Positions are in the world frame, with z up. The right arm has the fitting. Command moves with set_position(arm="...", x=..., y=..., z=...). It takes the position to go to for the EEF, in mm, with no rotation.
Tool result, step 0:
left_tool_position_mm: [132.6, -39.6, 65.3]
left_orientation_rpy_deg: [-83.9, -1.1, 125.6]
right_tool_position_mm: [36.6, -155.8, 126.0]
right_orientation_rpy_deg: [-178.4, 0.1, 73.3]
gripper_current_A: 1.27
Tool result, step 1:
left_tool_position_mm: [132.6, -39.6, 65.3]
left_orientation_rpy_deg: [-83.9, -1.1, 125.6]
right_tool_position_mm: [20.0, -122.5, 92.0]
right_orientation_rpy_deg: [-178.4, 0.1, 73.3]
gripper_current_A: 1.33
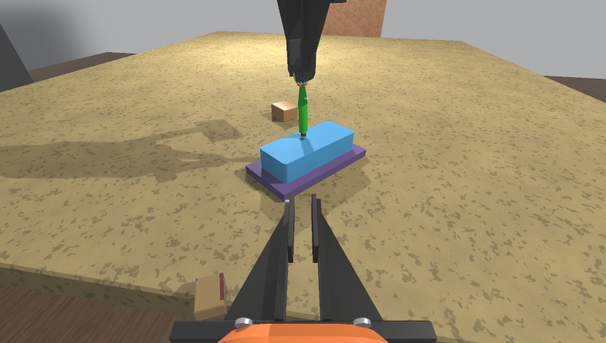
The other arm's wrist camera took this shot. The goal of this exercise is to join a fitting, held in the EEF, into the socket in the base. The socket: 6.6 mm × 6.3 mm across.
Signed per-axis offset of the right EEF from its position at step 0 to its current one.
[-16.6, 33.3, -34.0]

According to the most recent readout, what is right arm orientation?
[-178.4, 0.1, 73.3]
